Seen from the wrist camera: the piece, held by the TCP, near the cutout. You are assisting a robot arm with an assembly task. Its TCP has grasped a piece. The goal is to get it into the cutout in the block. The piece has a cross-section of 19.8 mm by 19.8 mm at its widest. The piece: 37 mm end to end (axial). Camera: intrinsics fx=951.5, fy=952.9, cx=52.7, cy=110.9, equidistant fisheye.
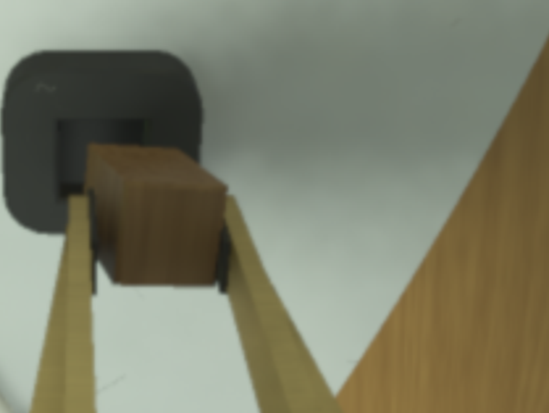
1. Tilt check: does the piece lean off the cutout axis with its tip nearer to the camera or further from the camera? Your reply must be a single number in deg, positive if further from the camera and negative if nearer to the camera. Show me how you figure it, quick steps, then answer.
Tip at [128, 189]
30 mm back along its center line: [162, 226]
If it were straight, that would be at [136, 264]
The difference has a component of 30.8 px nearer to the camera
At about 4.45 px/mm, that's 30.8 / 4.45 = 6.9 mm
Its back end leans asin(6.9 / 30) = 13° that way, so its tip points further from the camera
Final answer: 13
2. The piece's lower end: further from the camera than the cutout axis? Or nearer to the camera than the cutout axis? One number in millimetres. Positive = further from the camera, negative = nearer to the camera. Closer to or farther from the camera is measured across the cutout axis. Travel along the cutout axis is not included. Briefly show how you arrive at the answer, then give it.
Tip at [128, 189], cutout at [102, 162]
Gap along the axis ≈ 12.4 mm
Pushed straight in, it lands at [125, 164]
Its miss has a component of 4.3 px further from the camera
Scale that way ≈ 3.87 px/mm
Offset = 4.3 / 3.87 = 1.1 mm
Final answer: 1.1
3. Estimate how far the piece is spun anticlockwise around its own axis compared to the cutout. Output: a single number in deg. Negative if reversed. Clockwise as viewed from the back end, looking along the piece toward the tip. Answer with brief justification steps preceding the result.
Across its tip, its midline runs from [123, 229] to [132, 149]
Matched to the cutout, that would run from [128, 229] to [127, 149]
So it's rolled about 6° clockwise
Final answer: -6
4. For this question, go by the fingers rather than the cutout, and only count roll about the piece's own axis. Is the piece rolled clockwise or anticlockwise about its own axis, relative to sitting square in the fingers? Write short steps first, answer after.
Across its tip, its midline runs from [123, 229] to [132, 149]
Square in the fingers, that would run from [127, 229] to [128, 149]
So it's rolled about 5° clockwise
Final answer: clockwise
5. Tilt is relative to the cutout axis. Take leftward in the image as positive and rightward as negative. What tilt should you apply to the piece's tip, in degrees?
-11°
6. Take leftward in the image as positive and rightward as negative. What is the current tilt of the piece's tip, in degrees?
11°
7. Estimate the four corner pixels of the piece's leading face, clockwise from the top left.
[91, 146], [172, 151], [163, 231], [83, 227]
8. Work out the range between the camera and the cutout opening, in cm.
21.9 cm
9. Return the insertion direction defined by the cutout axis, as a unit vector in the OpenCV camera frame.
[0.01, -0.40, 0.92]
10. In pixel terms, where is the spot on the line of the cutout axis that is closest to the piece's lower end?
[104, 187]
